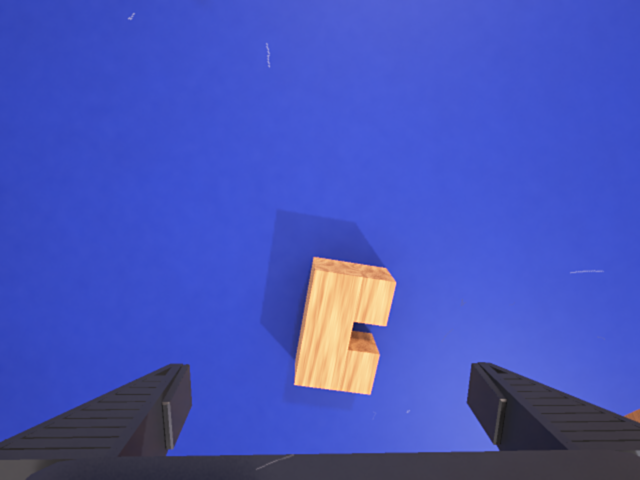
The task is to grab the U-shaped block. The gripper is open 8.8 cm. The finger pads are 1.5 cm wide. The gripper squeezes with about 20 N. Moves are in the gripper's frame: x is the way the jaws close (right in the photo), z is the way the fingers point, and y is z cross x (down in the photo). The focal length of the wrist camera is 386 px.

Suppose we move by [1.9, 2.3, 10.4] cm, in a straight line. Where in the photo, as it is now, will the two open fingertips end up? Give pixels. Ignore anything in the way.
[275, 313] and [423, 313]

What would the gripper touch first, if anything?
Nothing

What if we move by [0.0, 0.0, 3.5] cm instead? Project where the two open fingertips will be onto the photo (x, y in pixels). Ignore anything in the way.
[215, 333] and [433, 332]

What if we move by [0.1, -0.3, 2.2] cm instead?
[211, 342] and [447, 341]
